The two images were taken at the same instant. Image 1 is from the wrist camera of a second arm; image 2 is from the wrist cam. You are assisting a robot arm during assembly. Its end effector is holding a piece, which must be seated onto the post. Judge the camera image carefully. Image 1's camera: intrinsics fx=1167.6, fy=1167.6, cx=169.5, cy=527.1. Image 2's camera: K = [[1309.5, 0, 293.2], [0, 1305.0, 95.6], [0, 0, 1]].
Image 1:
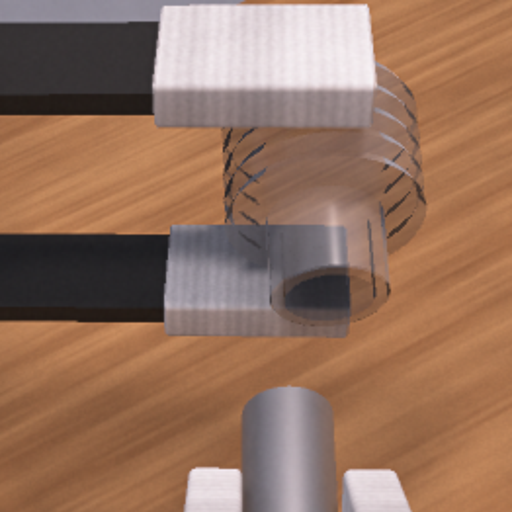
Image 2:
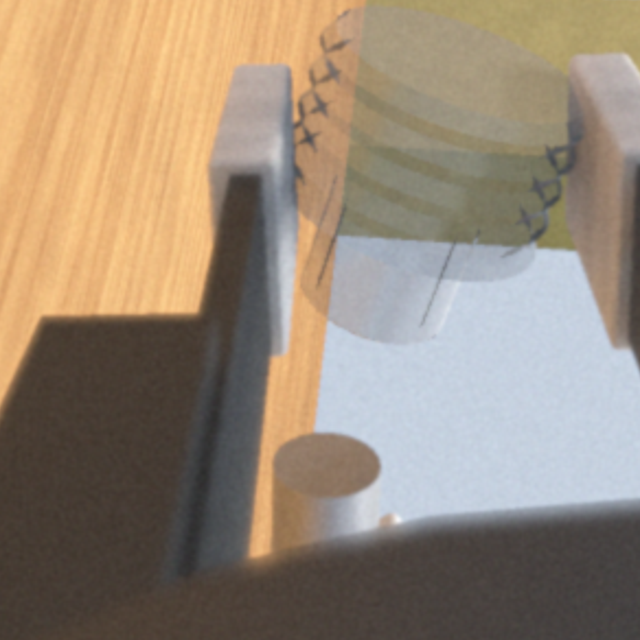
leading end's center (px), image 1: [329, 298]
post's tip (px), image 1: [287, 416]
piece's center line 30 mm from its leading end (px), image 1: [319, 143]
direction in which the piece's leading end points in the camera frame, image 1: [0.01, 0.95, -0.32]
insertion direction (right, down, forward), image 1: [-0.04, 0.83, -0.56]
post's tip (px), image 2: [326, 463]
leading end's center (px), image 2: [371, 300]
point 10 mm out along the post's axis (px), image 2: [328, 399]
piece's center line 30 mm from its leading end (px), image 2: [446, 100]
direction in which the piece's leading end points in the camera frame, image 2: [-0.29, 0.88, 0.38]
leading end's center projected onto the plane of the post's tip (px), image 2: [365, 434]
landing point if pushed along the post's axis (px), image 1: [334, 395]

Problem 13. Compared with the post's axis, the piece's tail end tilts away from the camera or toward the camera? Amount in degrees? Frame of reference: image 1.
toward, 16°

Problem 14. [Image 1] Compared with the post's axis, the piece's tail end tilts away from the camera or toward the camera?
toward

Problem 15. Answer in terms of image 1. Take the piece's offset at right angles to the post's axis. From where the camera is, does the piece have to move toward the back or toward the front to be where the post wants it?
back

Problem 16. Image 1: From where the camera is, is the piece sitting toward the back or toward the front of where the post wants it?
front

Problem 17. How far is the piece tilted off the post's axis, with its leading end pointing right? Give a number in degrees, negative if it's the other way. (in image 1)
+1

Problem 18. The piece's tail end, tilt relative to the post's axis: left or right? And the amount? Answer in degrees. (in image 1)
left, 1°

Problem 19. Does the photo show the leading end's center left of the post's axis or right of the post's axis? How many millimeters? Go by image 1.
right, 7.4 mm

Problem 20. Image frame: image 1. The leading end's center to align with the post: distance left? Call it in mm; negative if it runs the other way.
+7.4
